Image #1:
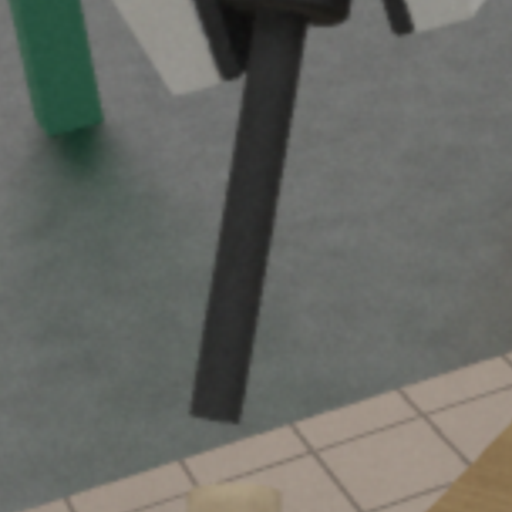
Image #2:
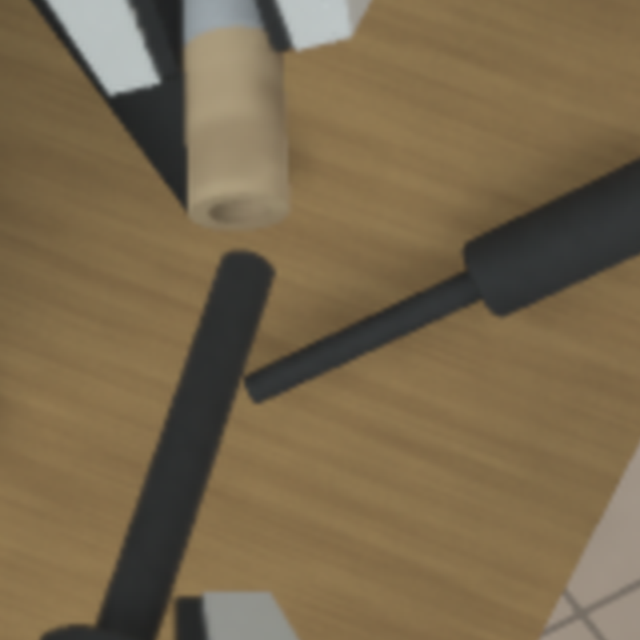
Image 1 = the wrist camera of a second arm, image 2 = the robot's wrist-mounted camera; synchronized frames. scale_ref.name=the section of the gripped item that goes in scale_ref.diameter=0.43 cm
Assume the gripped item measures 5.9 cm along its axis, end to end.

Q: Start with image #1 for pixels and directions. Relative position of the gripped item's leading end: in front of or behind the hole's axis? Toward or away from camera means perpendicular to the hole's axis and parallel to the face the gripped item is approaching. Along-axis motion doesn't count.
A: in front
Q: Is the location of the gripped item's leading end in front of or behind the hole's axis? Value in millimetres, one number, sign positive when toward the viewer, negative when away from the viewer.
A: 2.7
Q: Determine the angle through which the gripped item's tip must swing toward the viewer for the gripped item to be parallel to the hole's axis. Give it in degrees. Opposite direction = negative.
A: 21
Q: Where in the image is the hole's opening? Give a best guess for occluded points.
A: (234, 493)
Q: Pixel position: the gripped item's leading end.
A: (214, 418)
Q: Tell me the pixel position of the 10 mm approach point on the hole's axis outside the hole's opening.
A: (234, 379)
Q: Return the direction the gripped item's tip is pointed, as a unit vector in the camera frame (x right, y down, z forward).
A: [-0.17, 0.98, 0.08]
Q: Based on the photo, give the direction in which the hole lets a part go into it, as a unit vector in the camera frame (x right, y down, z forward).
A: [0.00, 0.96, -0.28]
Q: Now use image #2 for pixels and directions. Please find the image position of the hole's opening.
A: (239, 212)
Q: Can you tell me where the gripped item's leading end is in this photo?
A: (247, 267)
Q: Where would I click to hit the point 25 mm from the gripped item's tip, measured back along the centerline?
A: (152, 551)
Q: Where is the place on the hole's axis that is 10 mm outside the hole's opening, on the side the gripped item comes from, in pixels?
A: (243, 333)
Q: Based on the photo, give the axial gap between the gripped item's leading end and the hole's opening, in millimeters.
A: 5.8 mm
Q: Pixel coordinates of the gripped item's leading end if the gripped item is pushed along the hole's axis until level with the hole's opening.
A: (245, 196)
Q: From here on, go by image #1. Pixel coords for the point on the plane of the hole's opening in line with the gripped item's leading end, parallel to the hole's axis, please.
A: (214, 486)
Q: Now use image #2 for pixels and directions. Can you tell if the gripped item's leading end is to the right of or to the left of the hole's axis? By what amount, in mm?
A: right, 0.5 mm
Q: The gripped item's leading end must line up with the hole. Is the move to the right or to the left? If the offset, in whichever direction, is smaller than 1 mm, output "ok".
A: ok
